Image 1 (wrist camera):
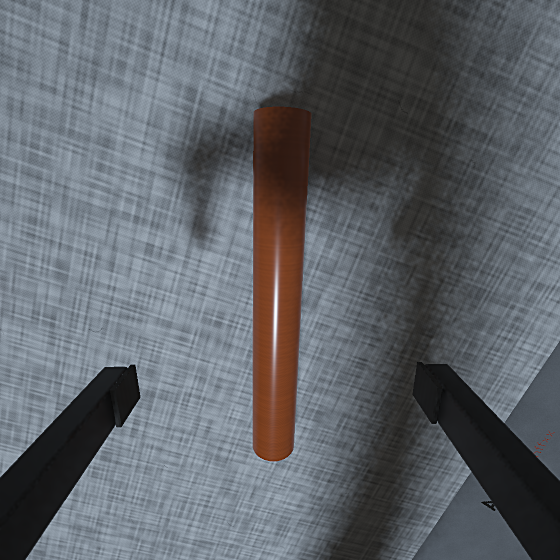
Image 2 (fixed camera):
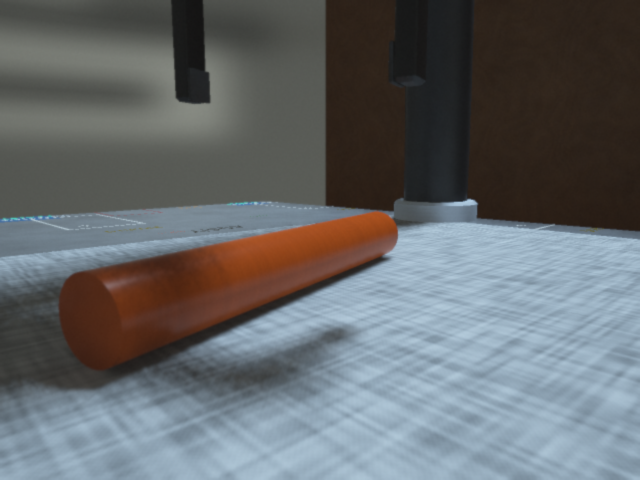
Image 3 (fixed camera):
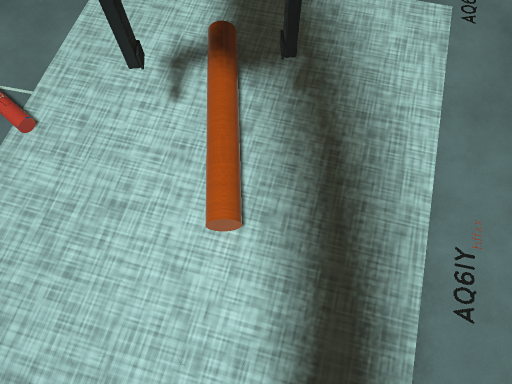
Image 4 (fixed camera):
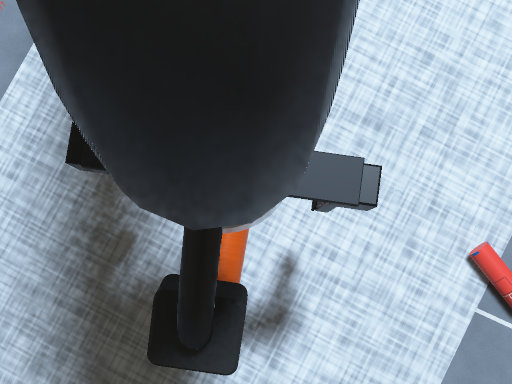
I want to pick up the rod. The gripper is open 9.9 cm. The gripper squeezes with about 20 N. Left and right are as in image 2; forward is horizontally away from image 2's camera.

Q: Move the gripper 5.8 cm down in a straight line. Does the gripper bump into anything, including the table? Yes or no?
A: No
